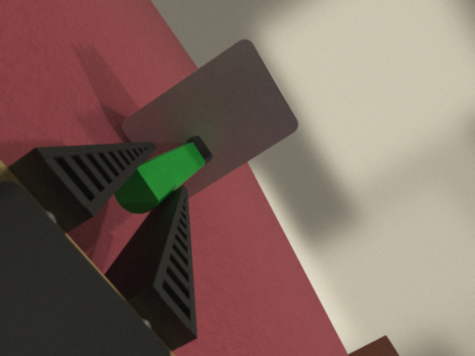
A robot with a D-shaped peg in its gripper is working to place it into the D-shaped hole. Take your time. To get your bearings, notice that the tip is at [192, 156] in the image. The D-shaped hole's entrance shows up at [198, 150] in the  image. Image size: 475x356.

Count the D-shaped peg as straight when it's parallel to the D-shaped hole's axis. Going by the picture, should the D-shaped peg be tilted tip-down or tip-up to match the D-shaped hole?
tip-up

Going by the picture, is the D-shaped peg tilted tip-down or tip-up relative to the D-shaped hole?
tip-down

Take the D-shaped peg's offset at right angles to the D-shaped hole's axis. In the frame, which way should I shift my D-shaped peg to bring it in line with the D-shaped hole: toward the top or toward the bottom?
top

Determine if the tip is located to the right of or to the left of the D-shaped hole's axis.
left

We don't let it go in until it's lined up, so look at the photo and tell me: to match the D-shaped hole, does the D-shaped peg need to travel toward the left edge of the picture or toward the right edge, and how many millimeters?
Toward the right edge, 4.4 mm
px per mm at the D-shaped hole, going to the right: 1.4

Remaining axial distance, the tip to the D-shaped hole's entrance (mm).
Can't tell exactly from nearly end-on: probably 0 to 23 mm. A look from the side would help.
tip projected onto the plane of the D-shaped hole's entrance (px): [192, 155]
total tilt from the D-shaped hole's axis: 9°
